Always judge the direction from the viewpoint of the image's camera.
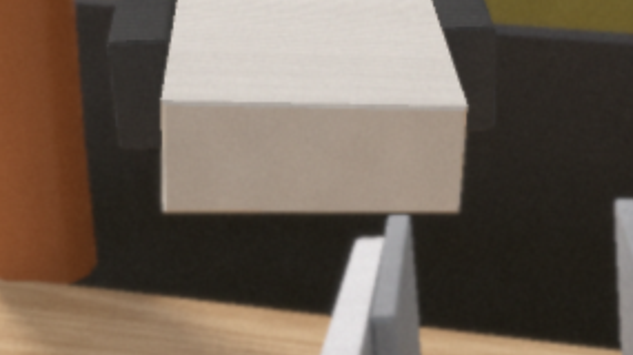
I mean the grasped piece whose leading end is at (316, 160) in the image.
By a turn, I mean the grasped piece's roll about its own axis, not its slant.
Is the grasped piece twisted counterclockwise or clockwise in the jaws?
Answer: Clockwise

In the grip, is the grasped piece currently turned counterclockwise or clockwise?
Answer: Clockwise
